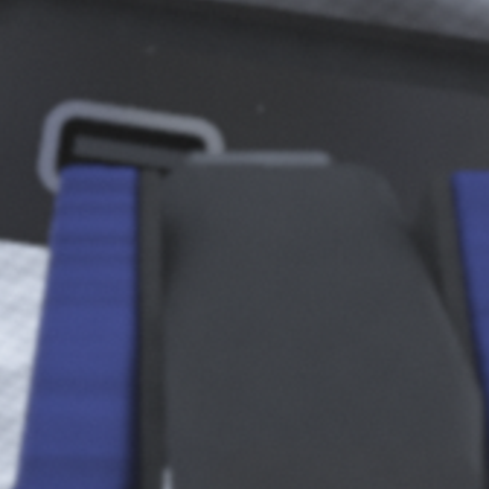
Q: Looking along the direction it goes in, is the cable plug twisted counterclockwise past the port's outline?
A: Yes.
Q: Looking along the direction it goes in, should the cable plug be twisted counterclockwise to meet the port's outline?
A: No.
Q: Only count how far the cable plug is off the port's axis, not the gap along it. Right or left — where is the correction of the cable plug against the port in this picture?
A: Left
